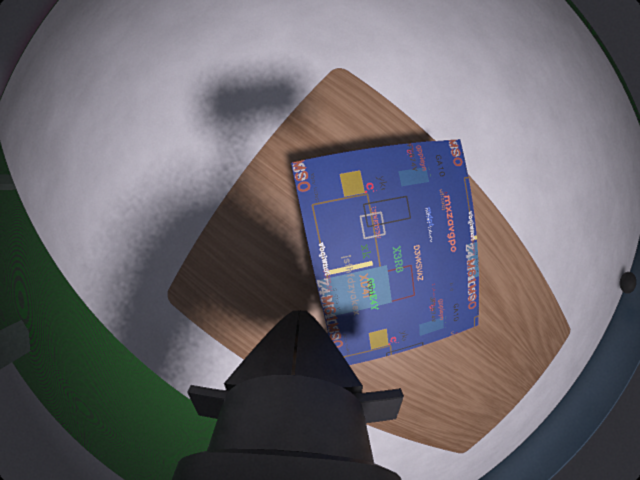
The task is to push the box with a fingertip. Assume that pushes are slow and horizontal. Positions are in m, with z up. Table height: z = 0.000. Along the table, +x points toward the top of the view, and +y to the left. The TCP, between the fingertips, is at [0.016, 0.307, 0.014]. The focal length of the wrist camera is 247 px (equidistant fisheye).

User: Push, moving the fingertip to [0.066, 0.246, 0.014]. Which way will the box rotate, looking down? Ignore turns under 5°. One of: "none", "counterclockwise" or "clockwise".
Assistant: none
